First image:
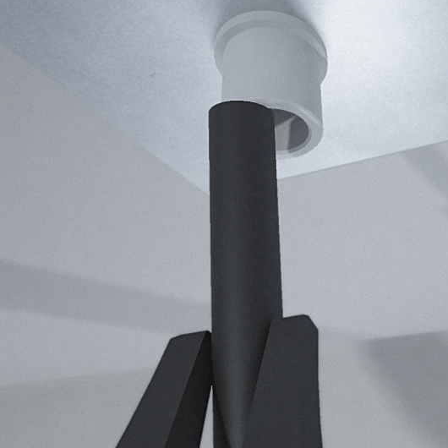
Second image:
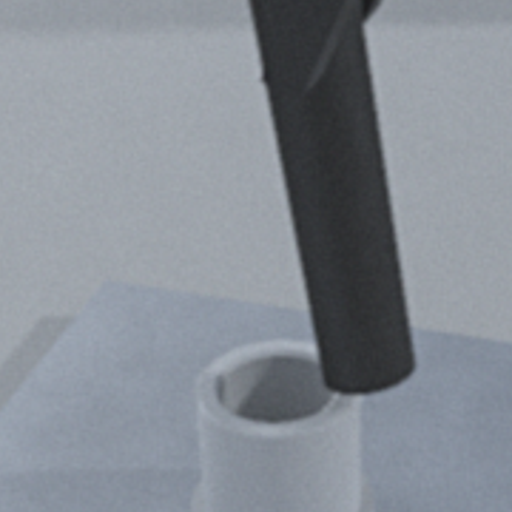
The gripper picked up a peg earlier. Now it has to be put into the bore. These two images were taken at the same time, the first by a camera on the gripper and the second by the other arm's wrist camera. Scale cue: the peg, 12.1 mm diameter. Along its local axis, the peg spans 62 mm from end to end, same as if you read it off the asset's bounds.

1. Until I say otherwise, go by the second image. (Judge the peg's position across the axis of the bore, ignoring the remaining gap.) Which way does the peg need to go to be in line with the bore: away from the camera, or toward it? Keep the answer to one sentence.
It needs to go away from the camera.

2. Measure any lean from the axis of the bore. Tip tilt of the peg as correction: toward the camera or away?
As correction, the tip should be tilted 7° away from the camera.

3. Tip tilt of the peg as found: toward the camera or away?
As found, the tip is tilted 7° toward the camera.

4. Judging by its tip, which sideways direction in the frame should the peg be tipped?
Left

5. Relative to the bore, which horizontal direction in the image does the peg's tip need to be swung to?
Left

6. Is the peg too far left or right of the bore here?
right
